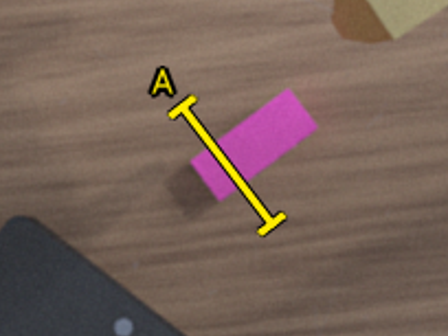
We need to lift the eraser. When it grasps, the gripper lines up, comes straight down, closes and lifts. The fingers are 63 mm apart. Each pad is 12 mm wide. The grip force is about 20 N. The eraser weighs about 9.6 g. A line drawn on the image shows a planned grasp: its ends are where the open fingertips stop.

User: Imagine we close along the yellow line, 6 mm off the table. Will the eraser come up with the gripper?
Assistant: Yes.
